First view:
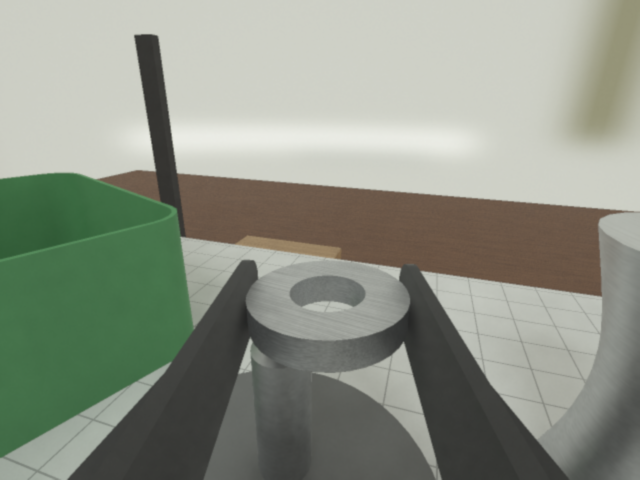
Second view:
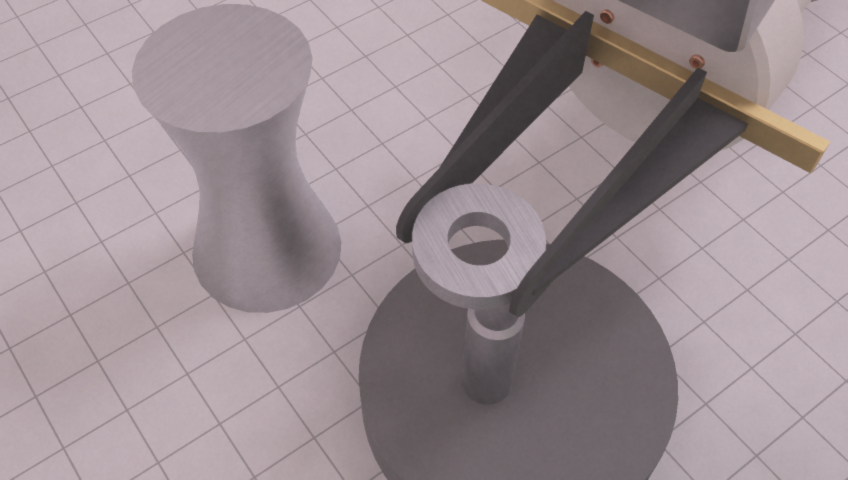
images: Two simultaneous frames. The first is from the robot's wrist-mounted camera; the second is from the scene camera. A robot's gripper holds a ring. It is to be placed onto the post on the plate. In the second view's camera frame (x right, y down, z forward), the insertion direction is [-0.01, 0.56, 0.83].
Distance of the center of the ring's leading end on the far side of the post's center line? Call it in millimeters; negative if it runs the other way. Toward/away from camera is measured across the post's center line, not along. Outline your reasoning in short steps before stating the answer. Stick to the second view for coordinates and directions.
The second view: leading end at [477, 252], post at [496, 311]
The first view: leading end at [327, 319], post at [281, 341]
Let g be the gap along the axis, d the offset away from the second view's camera, and s the offset to the right in the second view
s ≈ -7.8 mm
In the second view it looks 16.5 mm out along the axis: 0.5 g + 0.86 d + 0.02 s = 16.5
In the first view it looks 4.4 mm out along the axis: 0.79 g - 0.57 d - 0.22 s = 4.4
Solving: g = 12.2 mm, d = 12.3 mm
So: 12.3
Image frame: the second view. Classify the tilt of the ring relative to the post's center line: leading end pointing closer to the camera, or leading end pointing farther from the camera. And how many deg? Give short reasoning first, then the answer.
Leading end at [477, 252]
10 mm back along its center line: [479, 234]
If it were straight, that would be at [479, 232]
The difference has a component of 1.3 px closer to the camera
At about 2.85 px/mm, that's 1.3 / 2.85 = 0.5 mm
Its tail end leans asin(0.5 / 10) = 3° that way, so its leading end points farther from the camera
So: 3° farther
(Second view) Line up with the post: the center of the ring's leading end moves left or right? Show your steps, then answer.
Leading end at [477, 252], post at [496, 311]
Gap along the axis ≈ 12.2 mm
Pushed straight on, it lands at [475, 273]
Its miss has a component of 25.6 px left
Scale that way ≈ 3.3 px/mm
Offset = 25.6 / 3.3 = 7.8 mm
So: Right
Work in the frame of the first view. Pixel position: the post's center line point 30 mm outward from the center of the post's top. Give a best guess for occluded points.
[277, 242]
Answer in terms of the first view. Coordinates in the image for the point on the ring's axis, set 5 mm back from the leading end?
[327, 302]
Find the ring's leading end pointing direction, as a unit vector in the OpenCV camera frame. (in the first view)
[0.01, 0.94, 0.33]
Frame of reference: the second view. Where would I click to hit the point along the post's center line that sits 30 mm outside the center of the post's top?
[504, 256]
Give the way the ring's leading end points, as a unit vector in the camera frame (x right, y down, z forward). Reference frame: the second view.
[0.00, 0.53, 0.85]
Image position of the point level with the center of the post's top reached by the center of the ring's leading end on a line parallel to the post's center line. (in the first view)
[326, 359]
